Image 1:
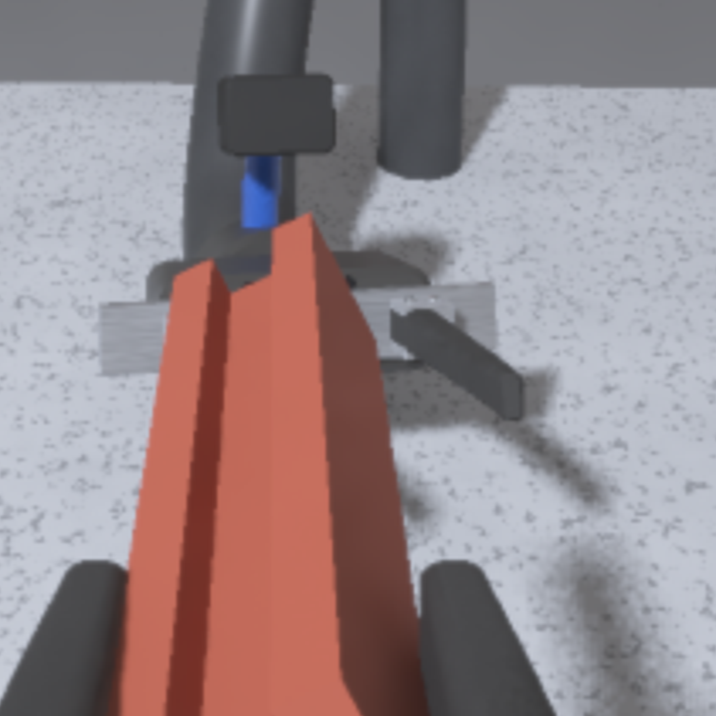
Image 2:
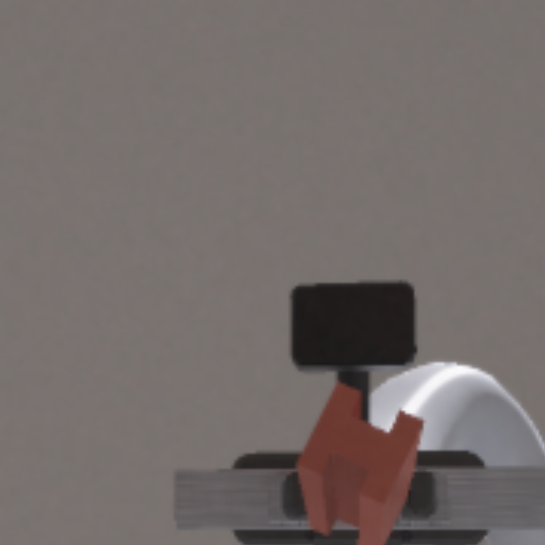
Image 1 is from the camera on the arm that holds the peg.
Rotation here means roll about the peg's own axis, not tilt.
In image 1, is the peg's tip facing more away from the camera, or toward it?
Away

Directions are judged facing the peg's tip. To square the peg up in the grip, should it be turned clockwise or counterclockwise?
Counterclockwise

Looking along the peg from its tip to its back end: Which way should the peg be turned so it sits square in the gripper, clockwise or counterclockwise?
Counterclockwise

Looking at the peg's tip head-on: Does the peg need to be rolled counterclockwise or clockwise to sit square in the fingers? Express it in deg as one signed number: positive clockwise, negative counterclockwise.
-26

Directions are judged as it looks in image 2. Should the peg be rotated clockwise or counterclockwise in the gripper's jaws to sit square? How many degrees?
Counterclockwise, 26°
